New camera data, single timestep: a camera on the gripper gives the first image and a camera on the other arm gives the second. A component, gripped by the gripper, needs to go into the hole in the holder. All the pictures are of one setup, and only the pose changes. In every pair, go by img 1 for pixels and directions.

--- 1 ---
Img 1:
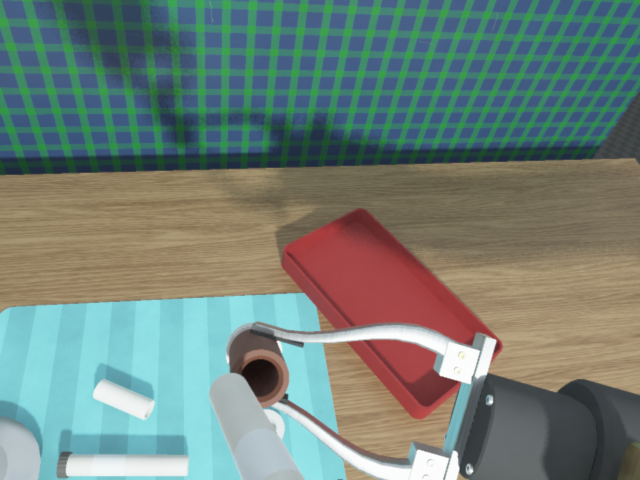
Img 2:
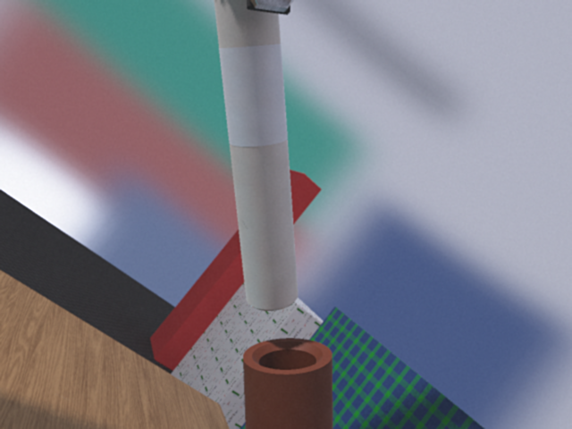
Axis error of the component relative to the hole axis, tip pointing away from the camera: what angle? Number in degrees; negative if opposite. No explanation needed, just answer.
-7
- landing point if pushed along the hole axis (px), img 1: (228, 381)
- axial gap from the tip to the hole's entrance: 13.3 mm

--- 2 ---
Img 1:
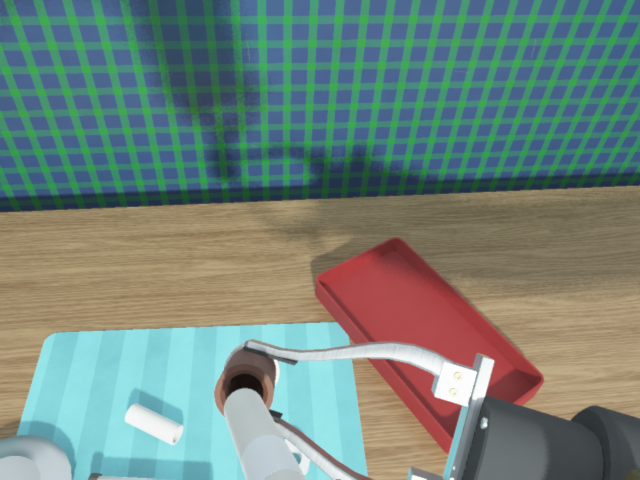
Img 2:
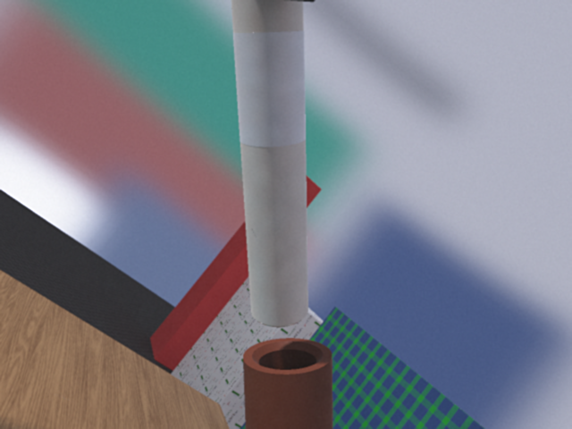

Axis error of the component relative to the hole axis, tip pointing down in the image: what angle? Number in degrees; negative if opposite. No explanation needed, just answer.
-4
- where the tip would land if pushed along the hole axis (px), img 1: (245, 398)
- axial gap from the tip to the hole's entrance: 13.6 mm

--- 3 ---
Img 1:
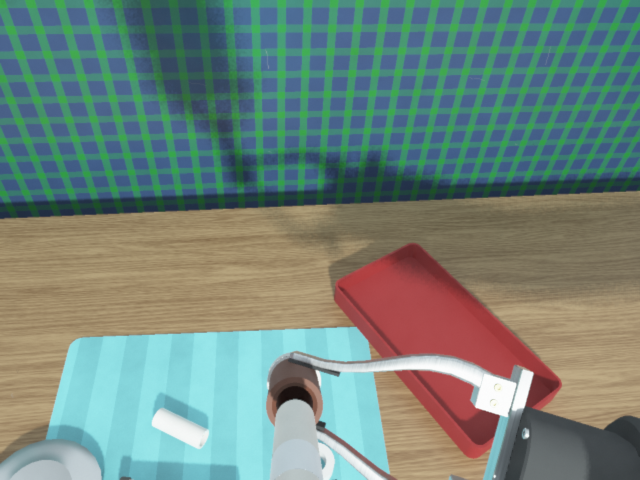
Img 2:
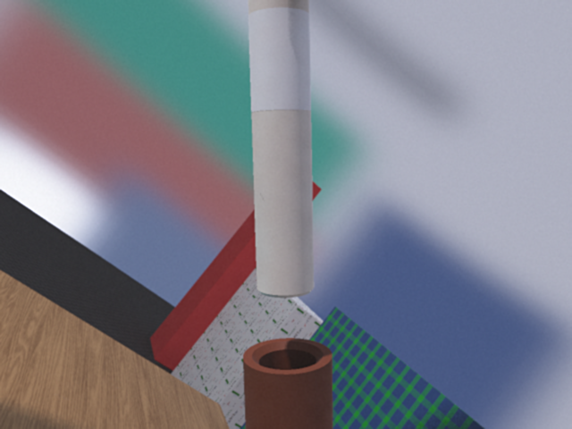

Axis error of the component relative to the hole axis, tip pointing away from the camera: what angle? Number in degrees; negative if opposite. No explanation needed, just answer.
0
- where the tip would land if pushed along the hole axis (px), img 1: (294, 405)
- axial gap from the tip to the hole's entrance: 19.9 mm
